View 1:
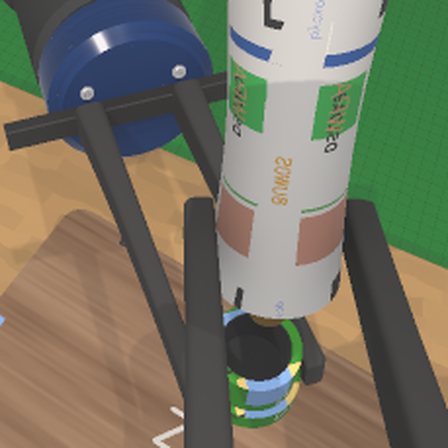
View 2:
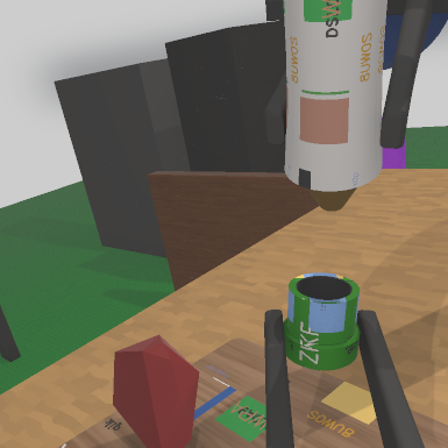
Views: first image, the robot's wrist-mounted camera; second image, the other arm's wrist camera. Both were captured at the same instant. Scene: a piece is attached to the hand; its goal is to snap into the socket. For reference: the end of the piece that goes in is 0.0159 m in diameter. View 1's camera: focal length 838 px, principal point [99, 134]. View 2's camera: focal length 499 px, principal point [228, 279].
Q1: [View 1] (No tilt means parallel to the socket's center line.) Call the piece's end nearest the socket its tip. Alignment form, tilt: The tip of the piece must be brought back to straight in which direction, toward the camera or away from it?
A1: The tip must be brought back 18° away from the camera.
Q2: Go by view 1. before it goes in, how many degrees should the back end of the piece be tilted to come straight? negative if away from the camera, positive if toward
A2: +18°
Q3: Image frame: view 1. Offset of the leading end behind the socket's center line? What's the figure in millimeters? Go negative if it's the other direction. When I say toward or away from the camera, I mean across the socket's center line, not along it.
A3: -3.6
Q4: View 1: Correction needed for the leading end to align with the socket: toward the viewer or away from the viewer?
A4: away
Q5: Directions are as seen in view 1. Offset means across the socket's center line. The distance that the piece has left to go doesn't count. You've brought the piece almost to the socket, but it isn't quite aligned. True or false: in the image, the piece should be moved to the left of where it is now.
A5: True
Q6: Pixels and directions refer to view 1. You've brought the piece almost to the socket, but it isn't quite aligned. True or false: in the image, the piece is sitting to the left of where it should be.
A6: False
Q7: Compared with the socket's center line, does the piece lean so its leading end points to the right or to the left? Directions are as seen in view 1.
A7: right
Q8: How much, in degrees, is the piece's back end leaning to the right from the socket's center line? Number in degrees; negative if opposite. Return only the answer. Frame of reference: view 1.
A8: -4
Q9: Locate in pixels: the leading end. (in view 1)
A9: [267, 314]
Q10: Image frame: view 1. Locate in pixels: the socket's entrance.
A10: [255, 346]
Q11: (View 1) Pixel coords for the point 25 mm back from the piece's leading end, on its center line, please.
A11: [277, 228]
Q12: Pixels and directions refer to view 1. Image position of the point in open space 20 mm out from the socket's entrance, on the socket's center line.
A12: [263, 311]
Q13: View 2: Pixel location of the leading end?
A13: [331, 204]
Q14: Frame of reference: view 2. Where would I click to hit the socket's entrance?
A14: [323, 287]
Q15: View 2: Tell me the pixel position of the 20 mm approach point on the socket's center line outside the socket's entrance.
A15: [328, 228]
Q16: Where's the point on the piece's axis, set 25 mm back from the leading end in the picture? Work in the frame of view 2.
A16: [332, 128]
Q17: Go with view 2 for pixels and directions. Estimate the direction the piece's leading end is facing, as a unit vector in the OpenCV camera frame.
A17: [0.13, 0.74, 0.66]
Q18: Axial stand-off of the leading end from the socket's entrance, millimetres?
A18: 26.6 mm
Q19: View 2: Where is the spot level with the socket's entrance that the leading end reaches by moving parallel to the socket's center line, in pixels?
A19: [326, 282]
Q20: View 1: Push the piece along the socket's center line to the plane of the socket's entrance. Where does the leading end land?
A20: [256, 360]
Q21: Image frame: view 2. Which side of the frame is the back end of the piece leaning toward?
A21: Left
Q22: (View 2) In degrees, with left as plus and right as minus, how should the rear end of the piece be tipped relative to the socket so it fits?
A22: -3°
